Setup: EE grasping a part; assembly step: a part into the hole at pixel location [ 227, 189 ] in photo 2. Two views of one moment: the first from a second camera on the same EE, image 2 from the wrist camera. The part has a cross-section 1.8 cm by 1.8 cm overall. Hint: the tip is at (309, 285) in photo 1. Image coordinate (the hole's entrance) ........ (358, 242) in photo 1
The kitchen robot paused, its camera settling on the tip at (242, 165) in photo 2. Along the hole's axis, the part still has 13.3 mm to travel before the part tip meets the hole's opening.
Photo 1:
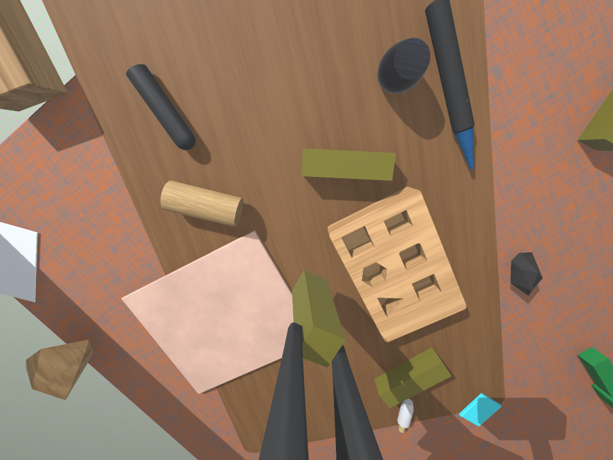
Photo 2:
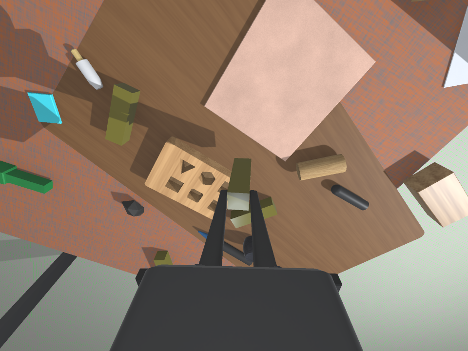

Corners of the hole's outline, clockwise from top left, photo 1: (341, 237), (364, 226), (375, 247), (352, 258)
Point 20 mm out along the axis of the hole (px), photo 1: (364, 252)
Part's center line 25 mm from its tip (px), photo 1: (312, 305)
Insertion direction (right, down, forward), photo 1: [-0.01, -0.28, 0.96]
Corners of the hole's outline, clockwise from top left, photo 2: (224, 181), (237, 188), (229, 198), (217, 191)
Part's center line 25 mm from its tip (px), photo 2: (241, 178)
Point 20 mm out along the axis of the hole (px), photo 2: (226, 199)
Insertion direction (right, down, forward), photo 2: [0.03, -0.50, 0.87]
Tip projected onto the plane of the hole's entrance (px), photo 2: (242, 160)
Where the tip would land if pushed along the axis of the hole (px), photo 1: (308, 276)
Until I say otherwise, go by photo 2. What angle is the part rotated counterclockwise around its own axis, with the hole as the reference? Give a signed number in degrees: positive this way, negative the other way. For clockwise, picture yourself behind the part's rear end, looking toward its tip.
34
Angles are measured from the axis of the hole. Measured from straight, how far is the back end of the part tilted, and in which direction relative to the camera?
2°, away from the camera
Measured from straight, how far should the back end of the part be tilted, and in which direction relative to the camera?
2°, toward the camera
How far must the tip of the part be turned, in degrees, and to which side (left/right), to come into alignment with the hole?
4 degrees, left
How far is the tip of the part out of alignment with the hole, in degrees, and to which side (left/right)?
4 degrees, right
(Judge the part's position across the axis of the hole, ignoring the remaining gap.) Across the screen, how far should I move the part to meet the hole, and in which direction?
16.2 mm to the left
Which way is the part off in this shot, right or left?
It's off to the right.
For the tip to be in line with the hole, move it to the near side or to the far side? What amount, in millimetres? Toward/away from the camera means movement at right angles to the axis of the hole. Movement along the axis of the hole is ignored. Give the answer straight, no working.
41.8 mm to the far side
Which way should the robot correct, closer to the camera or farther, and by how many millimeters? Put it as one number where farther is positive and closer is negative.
+41.8 mm
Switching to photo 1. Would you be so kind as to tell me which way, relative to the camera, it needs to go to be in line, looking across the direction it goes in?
Toward the camera
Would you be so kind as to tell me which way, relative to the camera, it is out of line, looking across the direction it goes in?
Away from the camera
